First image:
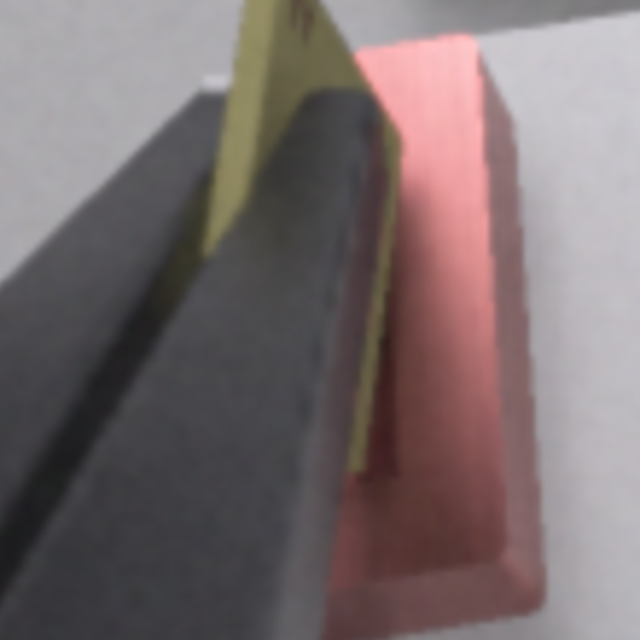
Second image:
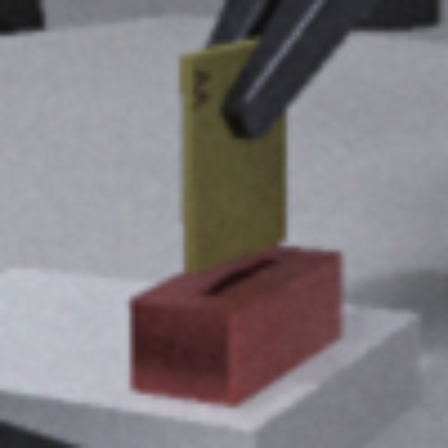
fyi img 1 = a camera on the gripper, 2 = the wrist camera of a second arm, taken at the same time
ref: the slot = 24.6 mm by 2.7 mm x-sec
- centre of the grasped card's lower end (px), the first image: (369, 302)
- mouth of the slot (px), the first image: (366, 305)
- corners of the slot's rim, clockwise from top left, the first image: (340, 147), (377, 142), (393, 471), (354, 478)
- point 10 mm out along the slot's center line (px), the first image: (330, 254)
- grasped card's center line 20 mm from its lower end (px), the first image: (293, 194)
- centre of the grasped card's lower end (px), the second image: (236, 256)
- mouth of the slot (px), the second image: (239, 275)
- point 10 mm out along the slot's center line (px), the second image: (238, 210)
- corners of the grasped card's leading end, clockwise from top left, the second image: (183, 272), (275, 240), (287, 241), (194, 274)
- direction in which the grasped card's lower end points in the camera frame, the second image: [0.05, 0.97, 0.25]
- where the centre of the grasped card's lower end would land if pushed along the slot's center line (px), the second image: (237, 273)
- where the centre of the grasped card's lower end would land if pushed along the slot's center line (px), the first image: (378, 315)
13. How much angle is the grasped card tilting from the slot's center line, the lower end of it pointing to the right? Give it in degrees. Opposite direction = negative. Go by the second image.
0
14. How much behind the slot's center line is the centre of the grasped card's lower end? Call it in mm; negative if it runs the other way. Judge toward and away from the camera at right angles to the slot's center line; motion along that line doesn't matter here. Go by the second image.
+1.1
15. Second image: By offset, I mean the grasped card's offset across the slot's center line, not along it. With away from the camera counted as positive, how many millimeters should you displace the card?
-1.1 mm
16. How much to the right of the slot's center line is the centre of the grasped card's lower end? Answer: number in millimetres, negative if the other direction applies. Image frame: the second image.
-0.4
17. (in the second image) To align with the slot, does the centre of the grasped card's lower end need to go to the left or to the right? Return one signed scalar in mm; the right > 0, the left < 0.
+0.4
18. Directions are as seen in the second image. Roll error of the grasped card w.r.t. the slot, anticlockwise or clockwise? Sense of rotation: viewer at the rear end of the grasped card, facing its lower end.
clockwise
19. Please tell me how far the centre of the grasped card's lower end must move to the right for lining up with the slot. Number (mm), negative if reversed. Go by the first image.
-1.0
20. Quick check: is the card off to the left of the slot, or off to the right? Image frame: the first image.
It's off to the right.
